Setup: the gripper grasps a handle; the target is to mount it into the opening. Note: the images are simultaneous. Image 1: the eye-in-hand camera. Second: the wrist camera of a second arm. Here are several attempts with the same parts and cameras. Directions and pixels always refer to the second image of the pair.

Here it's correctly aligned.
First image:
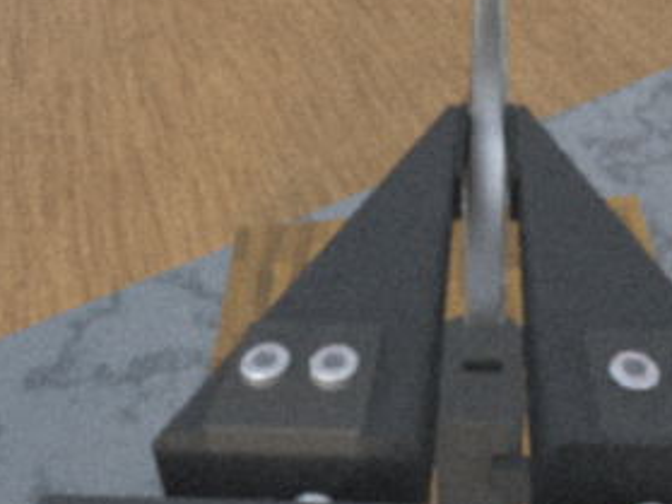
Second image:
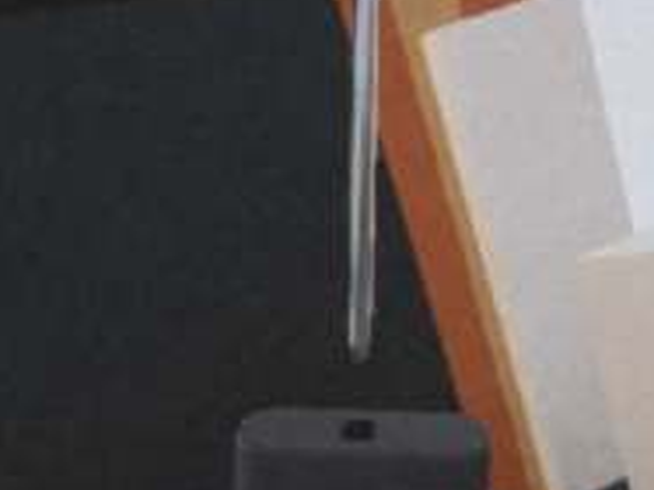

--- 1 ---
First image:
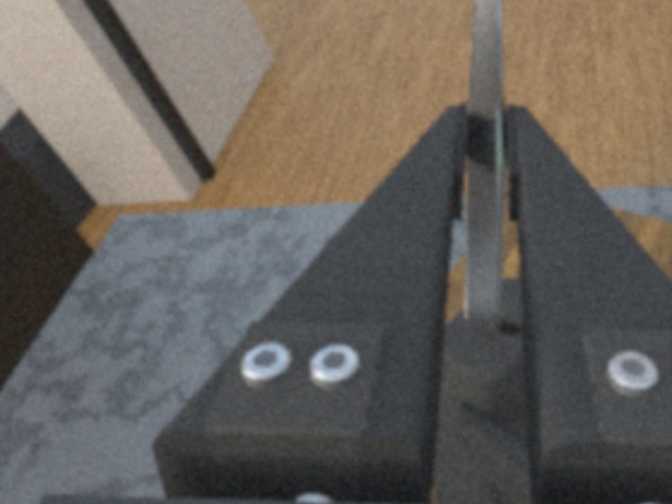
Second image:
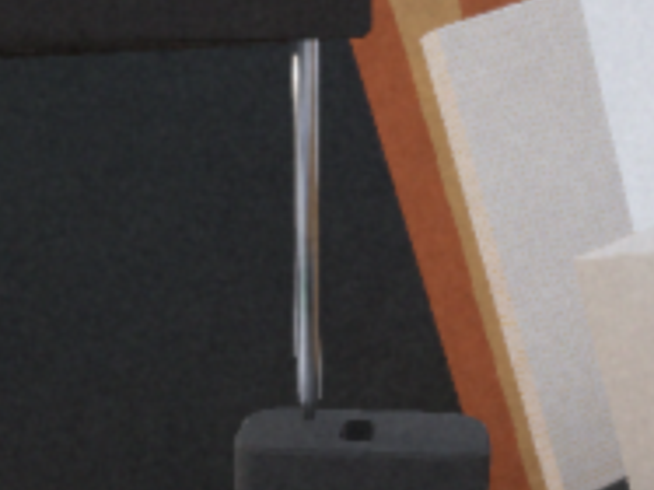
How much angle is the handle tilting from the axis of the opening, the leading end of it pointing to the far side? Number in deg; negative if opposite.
0
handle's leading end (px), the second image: [308, 414]

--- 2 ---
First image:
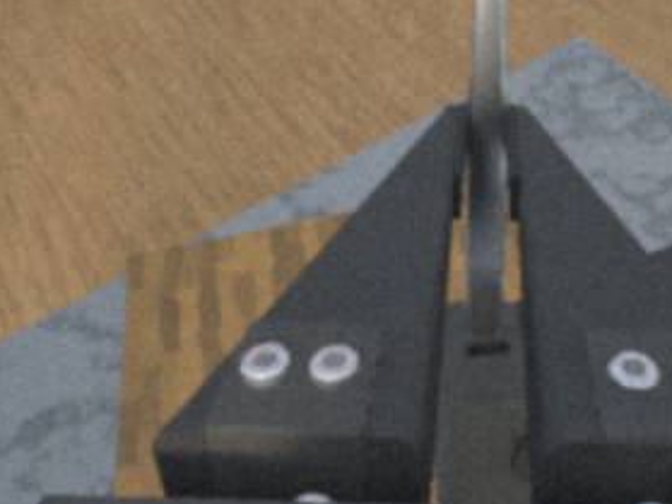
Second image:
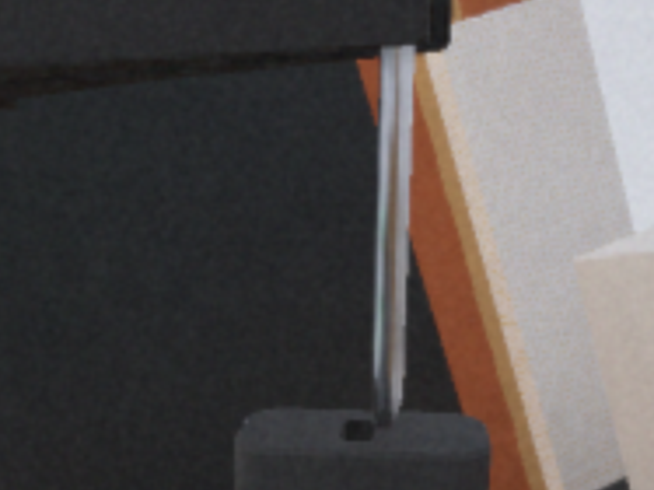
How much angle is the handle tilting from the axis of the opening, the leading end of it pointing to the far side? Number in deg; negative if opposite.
0
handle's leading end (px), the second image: [386, 423]
